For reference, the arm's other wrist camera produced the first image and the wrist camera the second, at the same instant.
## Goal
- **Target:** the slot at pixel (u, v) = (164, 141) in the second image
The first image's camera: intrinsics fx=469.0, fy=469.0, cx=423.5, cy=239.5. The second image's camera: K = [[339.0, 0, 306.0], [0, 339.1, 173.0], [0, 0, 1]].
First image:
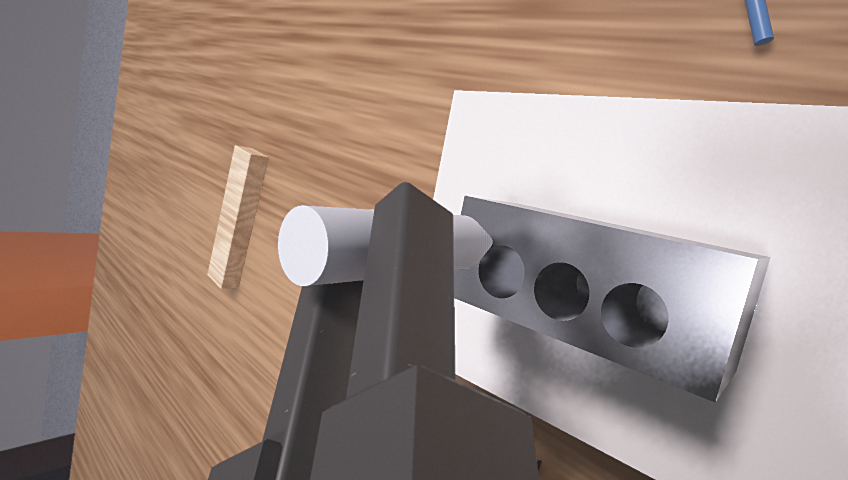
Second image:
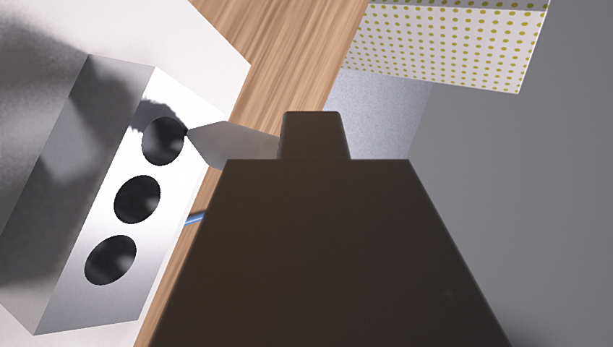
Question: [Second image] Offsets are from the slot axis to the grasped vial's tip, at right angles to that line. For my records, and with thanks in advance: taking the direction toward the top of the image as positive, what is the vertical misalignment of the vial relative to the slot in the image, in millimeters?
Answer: +5.5 mm
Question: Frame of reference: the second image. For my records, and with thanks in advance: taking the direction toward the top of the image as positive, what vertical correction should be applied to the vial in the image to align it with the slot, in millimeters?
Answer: -5.5 mm
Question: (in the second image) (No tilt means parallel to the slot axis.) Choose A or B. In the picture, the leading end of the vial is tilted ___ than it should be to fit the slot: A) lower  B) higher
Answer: B
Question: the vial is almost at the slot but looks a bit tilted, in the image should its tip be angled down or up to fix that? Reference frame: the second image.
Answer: its tip should be angled down.
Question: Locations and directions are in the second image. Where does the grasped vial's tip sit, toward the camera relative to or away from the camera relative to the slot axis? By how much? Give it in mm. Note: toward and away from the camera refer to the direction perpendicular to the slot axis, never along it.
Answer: 8.9 mm away
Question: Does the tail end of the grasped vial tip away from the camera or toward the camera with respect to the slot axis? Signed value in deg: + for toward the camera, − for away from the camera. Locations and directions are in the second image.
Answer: 1
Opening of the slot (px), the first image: (500, 271)
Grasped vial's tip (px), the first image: (487, 242)
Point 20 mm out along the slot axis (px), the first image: (464, 274)
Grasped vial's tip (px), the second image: (191, 134)
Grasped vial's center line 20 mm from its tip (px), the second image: (231, 148)
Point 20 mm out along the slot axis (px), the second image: (206, 156)
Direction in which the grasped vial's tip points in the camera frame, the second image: [-0.83, -0.29, 0.47]
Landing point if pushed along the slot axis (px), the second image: (188, 133)
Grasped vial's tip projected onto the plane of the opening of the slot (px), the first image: (489, 242)
